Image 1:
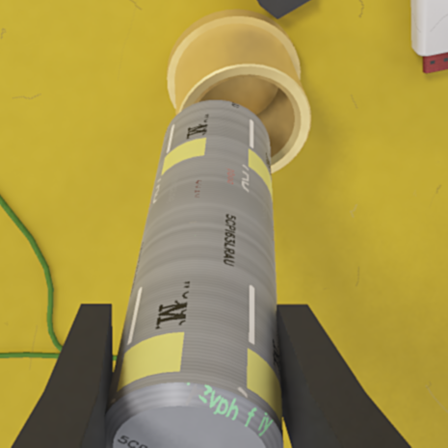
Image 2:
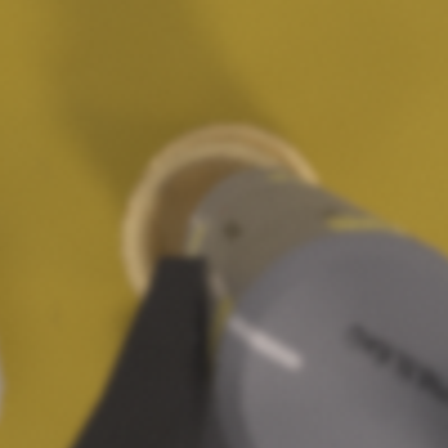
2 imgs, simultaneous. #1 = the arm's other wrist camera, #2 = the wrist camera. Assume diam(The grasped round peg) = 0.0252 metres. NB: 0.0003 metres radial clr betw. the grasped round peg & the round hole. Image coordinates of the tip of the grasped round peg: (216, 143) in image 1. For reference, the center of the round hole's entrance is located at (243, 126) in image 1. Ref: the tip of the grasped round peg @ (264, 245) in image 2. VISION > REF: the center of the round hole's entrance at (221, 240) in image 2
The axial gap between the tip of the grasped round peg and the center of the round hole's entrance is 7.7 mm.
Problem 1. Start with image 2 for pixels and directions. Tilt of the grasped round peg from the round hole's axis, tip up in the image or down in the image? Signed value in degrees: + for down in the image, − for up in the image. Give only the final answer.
0
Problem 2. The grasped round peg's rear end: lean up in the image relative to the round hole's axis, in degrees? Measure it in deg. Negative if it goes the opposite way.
0
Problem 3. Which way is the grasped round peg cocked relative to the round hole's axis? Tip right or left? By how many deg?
left, 7°
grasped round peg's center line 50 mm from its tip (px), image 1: (204, 285)
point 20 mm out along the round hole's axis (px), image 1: (253, 170)
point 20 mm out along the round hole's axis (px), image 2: (214, 257)
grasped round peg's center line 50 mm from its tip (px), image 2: (309, 306)
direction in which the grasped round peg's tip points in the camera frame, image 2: [-0.11, 0.05, 0.99]
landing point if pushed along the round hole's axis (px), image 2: (264, 238)
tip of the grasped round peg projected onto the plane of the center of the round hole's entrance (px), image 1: (214, 127)
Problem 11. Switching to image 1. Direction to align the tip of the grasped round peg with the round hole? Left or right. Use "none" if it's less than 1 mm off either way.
right
